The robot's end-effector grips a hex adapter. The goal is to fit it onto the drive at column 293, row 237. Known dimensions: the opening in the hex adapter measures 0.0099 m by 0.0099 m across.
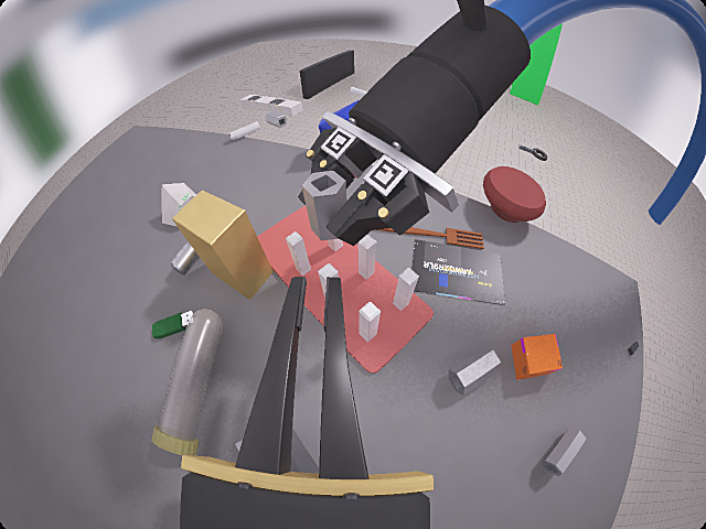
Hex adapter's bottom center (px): (329, 227)
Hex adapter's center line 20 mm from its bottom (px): (326, 202)
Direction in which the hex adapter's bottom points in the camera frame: [0.03, 0.56, 0.83]
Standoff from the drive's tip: 27.5 mm
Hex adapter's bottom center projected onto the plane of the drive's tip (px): (333, 254)
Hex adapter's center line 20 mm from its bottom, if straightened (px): (326, 202)

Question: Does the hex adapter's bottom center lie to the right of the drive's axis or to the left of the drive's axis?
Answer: Right

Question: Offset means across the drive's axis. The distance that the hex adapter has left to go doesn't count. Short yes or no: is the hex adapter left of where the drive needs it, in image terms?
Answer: No

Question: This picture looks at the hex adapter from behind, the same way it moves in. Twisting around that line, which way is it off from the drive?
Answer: Clockwise.

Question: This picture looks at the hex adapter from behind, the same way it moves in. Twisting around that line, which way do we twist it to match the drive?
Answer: Counterclockwise.

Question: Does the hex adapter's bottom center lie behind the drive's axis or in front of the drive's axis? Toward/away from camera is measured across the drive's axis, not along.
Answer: In front

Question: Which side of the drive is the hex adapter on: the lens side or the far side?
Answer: the lens side
